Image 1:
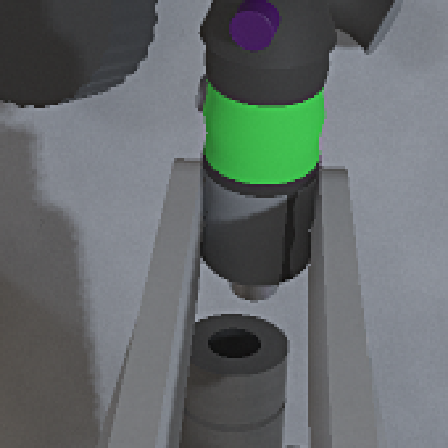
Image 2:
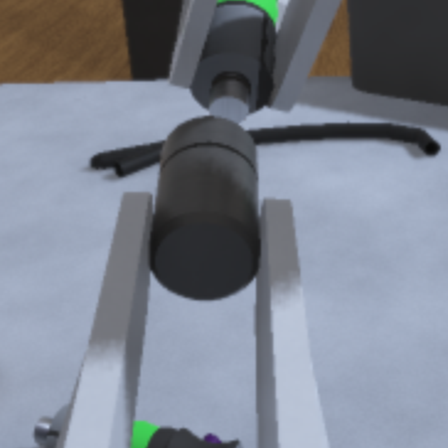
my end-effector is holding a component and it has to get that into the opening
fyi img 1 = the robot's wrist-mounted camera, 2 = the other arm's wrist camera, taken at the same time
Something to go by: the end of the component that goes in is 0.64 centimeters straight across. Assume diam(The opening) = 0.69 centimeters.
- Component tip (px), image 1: (253, 283)
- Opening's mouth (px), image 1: (234, 343)
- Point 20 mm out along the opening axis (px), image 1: (241, 202)
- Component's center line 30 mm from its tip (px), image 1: (265, 80)
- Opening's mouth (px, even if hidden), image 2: (209, 157)
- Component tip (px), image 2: (228, 111)
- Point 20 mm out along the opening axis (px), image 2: (213, 92)
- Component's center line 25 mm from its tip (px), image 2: (239, 15)
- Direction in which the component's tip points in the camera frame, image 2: [-0.07, 0.63, -0.77]
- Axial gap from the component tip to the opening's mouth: 10.3 mm
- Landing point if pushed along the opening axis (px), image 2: (227, 146)
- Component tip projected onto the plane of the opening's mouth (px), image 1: (250, 355)

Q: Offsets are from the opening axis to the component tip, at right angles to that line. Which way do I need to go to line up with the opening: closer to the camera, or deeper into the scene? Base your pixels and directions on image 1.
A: Deeper into the scene.

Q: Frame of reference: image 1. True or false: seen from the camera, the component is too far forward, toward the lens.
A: True

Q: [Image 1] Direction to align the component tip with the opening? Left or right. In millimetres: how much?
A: Left, 2.1 mm

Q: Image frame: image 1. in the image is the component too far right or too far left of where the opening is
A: too far right

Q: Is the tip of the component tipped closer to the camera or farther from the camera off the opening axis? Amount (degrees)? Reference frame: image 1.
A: Farther, 13.5°

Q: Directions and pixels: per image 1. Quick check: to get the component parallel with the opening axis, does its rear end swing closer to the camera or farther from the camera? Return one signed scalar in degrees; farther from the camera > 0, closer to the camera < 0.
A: +13.5

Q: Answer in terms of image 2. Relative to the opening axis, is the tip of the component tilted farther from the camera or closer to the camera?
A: Farther

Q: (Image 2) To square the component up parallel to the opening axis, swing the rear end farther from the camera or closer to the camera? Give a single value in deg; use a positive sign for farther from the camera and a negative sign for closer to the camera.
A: +13.1
